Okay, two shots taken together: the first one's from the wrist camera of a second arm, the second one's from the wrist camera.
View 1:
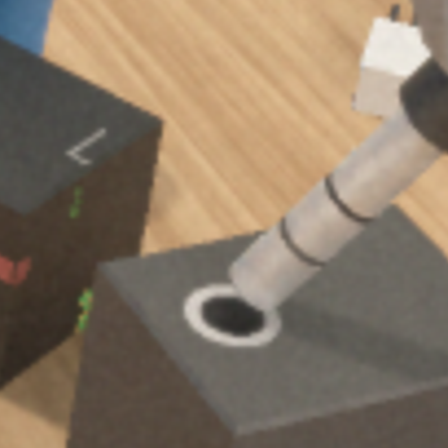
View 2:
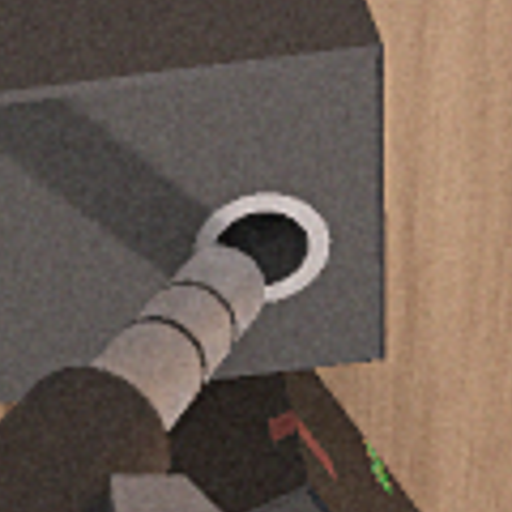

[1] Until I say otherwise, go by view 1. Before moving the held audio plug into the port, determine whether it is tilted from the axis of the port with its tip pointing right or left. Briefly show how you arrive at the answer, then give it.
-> Tip at (248, 290)
30 mm back along its center line: (435, 118)
If it were straight, that would be at (297, 46)
The difference has a component of 149.4 px right
At about 10.06 px/mm, that's 149.4 / 10.06 = 14.9 mm
Its back end leans asin(14.9 / 30) = 30° that way, so its tip points left
So: left
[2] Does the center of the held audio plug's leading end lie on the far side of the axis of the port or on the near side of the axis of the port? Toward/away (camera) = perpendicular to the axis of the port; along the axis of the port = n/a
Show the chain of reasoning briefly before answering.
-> View 1: tip at (248, 290), port at (232, 315)
View 2: tip at (226, 282), port at (261, 249)
Let g be the gap along the axis, d the offset away from view 1's camera, and s the offset to the right in view 1
s ≈ 1.1 mm
In view 1 it looks 2.9 mm out along the axis: 0.81 g + 0.58 d = 2.9
In view 2 it looks -3.1 mm across the axis (right is positive): -0.72 d - 0.69 s = -3.1
Solving: g = 1.3 mm, d = 3.3 mm
So: far side
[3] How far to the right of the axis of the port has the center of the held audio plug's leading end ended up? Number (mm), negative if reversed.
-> 1.1
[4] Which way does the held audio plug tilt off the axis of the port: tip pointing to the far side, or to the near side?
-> far side
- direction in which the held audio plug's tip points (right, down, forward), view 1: [-0.59, 0.66, 0.47]
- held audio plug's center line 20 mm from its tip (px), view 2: (143, 380)
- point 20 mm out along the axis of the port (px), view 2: (306, 434)
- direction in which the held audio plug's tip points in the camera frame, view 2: [0.40, -0.26, 0.88]
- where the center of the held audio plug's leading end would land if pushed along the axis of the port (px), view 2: (224, 272)
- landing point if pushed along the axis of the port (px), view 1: (246, 300)
